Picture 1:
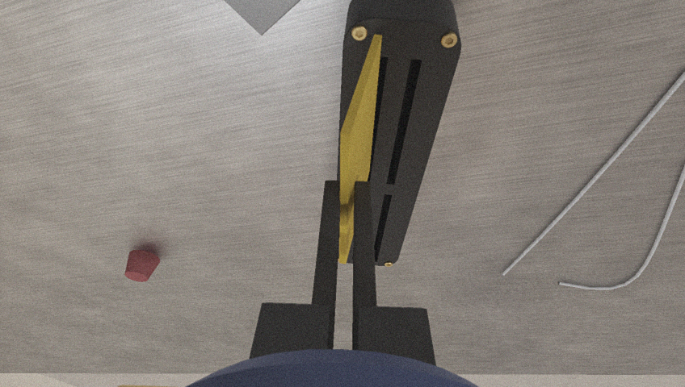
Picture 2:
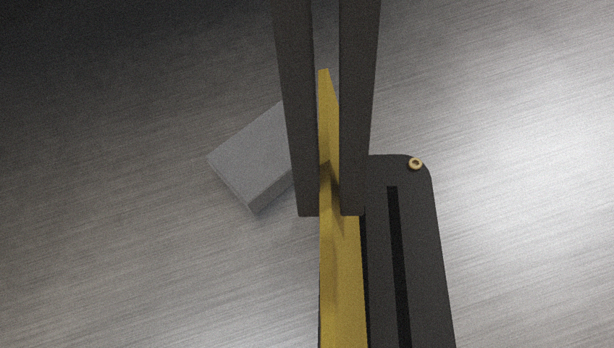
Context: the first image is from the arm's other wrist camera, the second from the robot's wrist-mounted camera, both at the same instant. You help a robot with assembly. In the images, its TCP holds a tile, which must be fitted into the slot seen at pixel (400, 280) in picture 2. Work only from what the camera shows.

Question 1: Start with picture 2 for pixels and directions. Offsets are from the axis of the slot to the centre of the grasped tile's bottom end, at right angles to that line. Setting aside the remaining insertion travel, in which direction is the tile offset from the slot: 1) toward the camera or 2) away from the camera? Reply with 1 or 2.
2
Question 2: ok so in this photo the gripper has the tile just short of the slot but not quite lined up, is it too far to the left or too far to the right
too far to the left
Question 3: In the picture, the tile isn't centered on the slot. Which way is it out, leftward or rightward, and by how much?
Leftward, 15.7 mm
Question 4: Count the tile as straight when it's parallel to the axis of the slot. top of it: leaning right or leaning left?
left
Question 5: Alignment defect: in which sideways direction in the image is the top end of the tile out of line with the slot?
Left
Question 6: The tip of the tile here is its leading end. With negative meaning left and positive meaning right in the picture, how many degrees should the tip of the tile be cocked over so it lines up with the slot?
-8.2°
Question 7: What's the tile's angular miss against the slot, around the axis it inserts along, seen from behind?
1.8 degrees counterclockwise
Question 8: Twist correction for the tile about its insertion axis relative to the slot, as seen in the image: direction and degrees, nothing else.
clockwise 1.8°
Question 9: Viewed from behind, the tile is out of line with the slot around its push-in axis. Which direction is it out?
Counterclockwise
